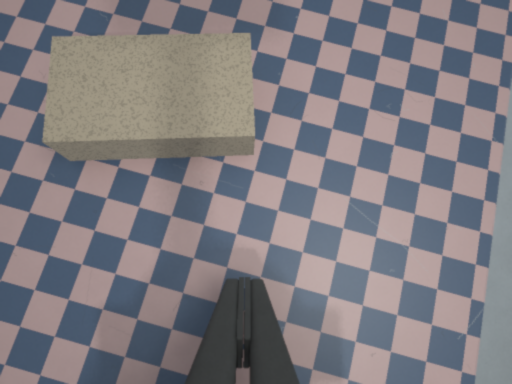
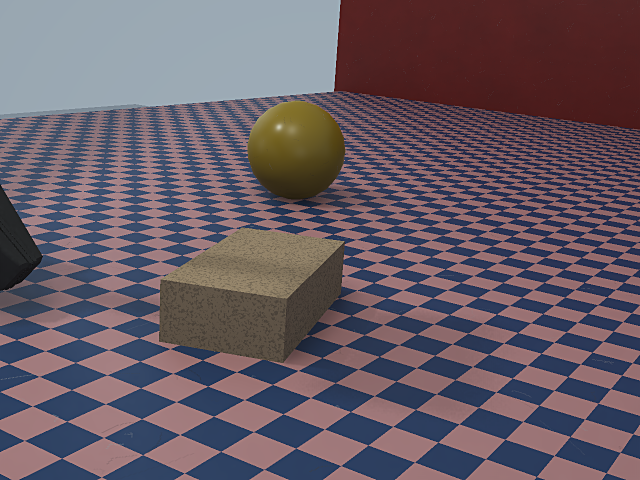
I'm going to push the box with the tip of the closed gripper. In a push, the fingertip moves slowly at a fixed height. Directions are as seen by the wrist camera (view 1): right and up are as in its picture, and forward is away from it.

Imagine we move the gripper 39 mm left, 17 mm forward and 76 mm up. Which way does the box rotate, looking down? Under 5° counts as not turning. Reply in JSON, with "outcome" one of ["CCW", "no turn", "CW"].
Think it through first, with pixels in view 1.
The push goes from [244, 291] to [155, 104].
In view 1, it goes mostly up.
The center of mass is at [157, 98].
The push's line passes through the center of mass.
Pushing up, through the center of mass, slides it with almost no turn.
Answer: {"outcome": "no turn"}
